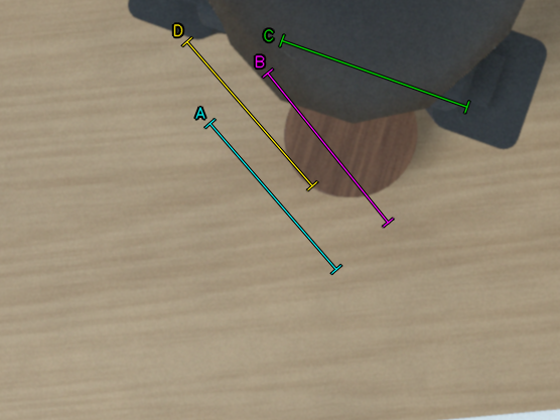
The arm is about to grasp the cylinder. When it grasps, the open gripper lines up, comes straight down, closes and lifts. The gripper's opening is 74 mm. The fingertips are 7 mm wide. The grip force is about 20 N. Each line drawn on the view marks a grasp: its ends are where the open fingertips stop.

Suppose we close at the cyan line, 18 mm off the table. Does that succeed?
No.
